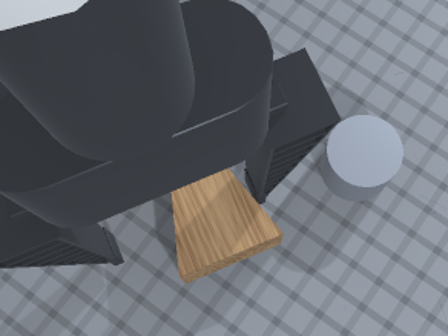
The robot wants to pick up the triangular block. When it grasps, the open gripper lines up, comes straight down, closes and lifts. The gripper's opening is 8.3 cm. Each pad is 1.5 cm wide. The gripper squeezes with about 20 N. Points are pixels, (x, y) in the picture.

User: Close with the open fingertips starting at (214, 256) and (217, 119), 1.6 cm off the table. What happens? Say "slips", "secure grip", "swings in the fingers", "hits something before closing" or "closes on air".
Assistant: hits something before closing
